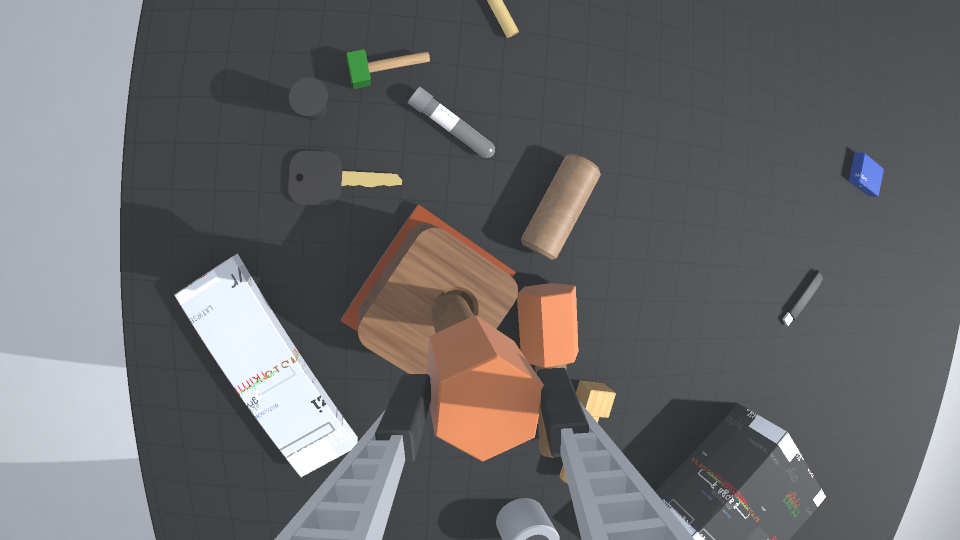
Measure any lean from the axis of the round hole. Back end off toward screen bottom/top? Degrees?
Toward screen bottom, 3°
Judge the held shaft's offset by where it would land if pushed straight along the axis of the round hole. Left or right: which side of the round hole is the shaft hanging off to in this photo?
left
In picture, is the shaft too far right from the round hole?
No
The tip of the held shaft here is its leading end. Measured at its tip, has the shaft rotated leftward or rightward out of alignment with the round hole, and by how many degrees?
Rightward, 3°
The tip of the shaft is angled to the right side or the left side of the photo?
It is angled to the right side.
